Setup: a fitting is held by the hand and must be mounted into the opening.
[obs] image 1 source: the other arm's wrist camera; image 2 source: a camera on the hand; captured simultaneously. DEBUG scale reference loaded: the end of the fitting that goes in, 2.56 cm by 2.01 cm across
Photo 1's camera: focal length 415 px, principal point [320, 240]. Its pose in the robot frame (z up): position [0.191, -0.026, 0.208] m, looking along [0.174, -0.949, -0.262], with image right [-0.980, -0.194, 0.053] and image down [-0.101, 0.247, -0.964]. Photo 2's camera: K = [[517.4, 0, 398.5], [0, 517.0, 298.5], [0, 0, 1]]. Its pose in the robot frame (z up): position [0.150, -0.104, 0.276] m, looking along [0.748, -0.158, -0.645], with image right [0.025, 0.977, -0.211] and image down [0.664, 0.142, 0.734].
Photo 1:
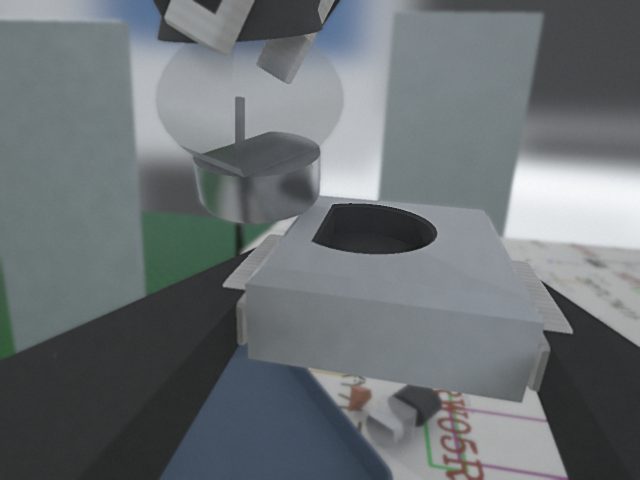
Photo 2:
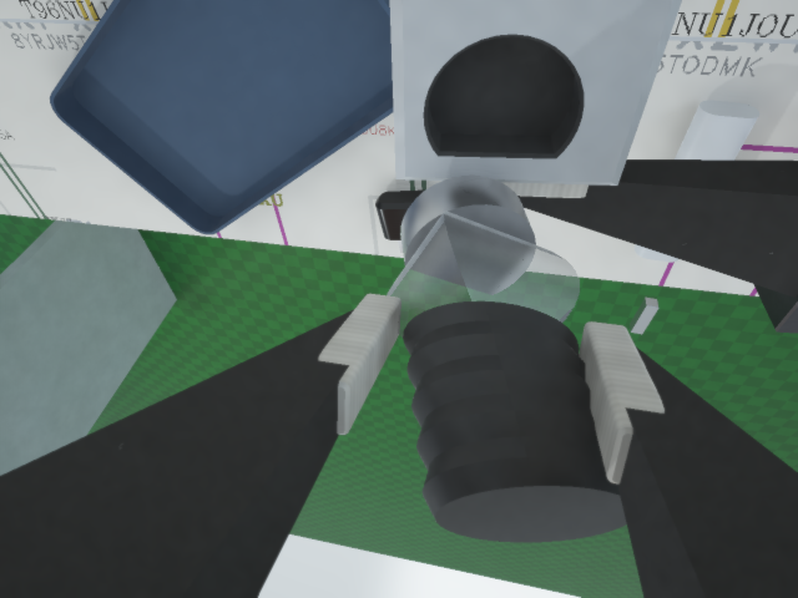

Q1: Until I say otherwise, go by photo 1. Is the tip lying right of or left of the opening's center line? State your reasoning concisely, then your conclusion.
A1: Tip at [261, 195], opening at [364, 224]
Gap along the axis ≈ 2.3 mm
Pushed straight in, it lands at [261, 205]
Its miss has a component of 103.5 px left
Scale that way ≈ 4.85 px/mm
Offset = 103.5 / 4.85 = 21.3 mm
Answer: left
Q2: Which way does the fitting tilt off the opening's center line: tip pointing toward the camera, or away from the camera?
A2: away
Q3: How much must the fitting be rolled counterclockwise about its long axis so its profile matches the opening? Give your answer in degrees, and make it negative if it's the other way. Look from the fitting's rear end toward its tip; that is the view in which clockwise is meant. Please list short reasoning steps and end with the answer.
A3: Across its tip, its midline runs from [215, 216] to [299, 178]
Matched to the opening, that would run from [241, 223] to [277, 173]
So it's rolled about 29° clockwise
Answer: 29
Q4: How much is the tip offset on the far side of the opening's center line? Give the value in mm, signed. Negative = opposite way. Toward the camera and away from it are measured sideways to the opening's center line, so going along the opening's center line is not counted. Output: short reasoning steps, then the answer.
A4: Photo 1: tip at [261, 195], opening at [364, 224]
Photo 2: tip at [461, 225], opening at [501, 116]
Let g be the gap along the axis, d the offset away from photo 1's camera, and s the offset to the right in photo 1
s ≈ -21.4 mm
In photo 1 it looks 4.6 mm out along the axis: 0.94 g + 0.34 d + 0.05 s = 4.6
In photo 2 it looks -10.4 mm across the axis (right is positive): -1.0 d = -10.4
Solving: g = 2.3 mm, d = 10.4 mm
Answer: 10.4
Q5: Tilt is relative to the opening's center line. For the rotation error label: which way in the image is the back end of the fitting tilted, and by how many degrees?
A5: Left, 2°
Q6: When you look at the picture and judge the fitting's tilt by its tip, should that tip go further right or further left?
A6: The tip should go further left.
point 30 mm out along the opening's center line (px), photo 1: [378, 57]
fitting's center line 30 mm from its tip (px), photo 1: [248, 42]
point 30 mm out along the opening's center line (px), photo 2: [513, 227]
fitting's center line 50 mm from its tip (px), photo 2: [522, 449]
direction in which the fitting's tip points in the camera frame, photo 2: [-0.09, -0.74, 0.67]
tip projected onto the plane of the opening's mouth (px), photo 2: [461, 218]
